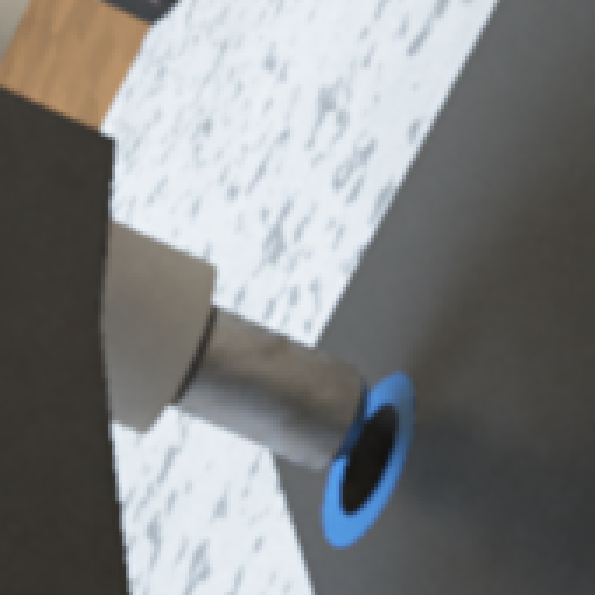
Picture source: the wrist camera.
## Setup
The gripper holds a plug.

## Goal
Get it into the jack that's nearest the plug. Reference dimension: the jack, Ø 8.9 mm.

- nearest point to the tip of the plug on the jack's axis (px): (335, 444)
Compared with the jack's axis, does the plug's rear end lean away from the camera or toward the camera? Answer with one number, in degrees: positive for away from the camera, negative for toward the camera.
3
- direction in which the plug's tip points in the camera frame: [0.90, 0.41, 0.12]
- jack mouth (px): (368, 458)
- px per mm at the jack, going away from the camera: 4.8
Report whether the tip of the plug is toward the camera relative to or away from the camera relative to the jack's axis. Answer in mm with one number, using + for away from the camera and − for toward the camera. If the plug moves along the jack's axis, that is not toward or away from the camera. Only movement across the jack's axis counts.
-1.7
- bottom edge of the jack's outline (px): (345, 515)
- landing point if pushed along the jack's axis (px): (385, 438)
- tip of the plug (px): (351, 424)
